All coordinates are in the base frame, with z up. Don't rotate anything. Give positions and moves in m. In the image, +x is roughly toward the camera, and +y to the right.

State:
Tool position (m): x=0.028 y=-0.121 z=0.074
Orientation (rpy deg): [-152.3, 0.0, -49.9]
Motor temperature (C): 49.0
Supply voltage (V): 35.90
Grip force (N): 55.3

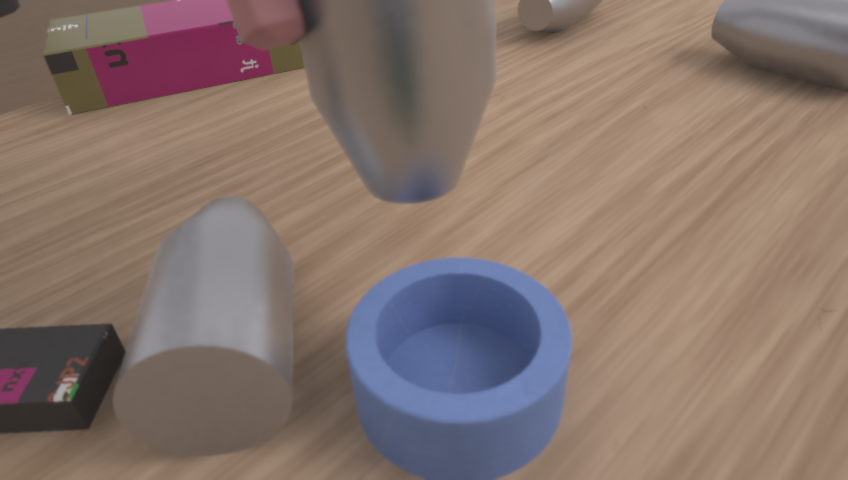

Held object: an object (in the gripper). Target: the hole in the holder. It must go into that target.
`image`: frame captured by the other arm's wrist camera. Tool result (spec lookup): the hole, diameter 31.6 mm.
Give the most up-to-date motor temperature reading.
49.0 C
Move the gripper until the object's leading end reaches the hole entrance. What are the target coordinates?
x=0.039 y=-0.113 z=0.047
